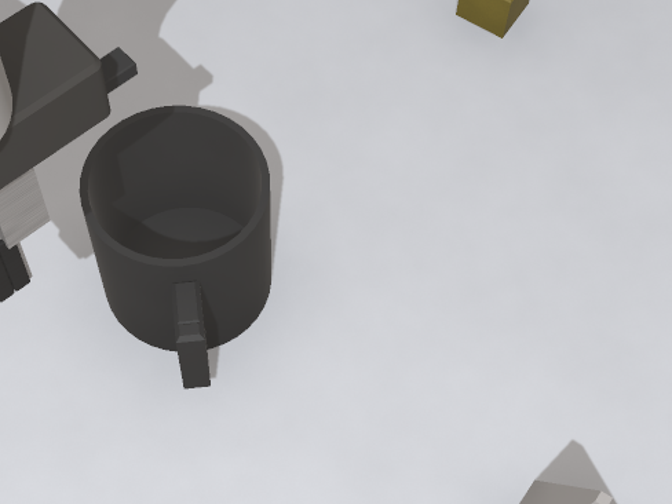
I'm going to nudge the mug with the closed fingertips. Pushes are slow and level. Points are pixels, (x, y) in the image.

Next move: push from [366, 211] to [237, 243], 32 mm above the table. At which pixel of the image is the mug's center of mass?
[184, 252]

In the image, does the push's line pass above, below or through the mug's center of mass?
Through it

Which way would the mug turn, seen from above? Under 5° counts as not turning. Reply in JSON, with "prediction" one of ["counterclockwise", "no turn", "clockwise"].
{"prediction": "no turn"}
